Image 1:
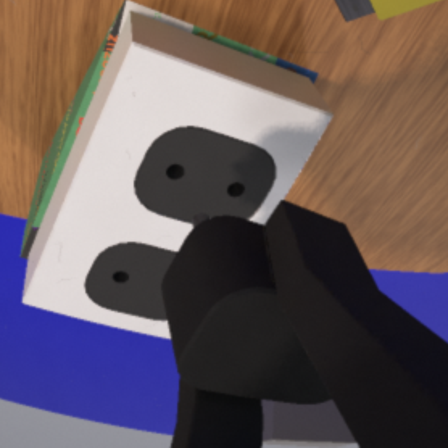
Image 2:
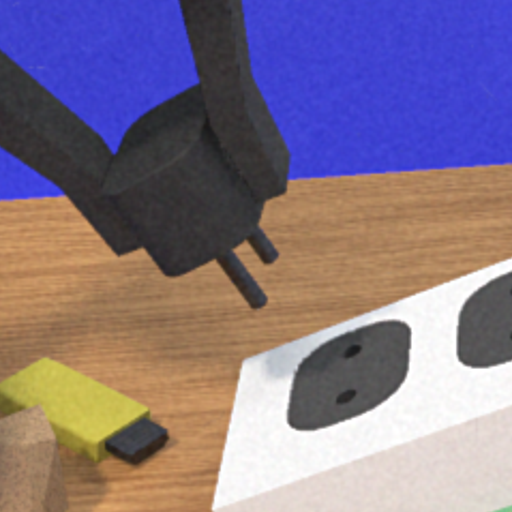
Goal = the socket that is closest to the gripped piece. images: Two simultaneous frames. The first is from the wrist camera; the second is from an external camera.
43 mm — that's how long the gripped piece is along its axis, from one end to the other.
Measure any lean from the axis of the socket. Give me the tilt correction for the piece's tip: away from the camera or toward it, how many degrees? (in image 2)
Away from the camera, 2°
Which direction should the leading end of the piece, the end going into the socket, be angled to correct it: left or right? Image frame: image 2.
left
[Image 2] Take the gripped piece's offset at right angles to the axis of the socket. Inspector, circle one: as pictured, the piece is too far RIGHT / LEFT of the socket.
Left
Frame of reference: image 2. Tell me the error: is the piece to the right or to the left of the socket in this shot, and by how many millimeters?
To the left, 6 millimeters
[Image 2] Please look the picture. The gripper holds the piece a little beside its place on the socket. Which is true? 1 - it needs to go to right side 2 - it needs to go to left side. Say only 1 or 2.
1
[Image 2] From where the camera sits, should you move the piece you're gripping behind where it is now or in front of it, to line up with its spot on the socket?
In front
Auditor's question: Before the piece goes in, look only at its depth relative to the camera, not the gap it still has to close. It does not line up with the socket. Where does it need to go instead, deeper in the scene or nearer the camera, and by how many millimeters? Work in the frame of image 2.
Nearer the camera, 2 mm
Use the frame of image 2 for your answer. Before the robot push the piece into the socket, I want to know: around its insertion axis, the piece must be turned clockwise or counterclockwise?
Counterclockwise
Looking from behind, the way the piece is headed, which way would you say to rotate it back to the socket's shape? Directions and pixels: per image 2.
Counterclockwise.
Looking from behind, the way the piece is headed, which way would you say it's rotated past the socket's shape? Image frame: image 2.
Clockwise.
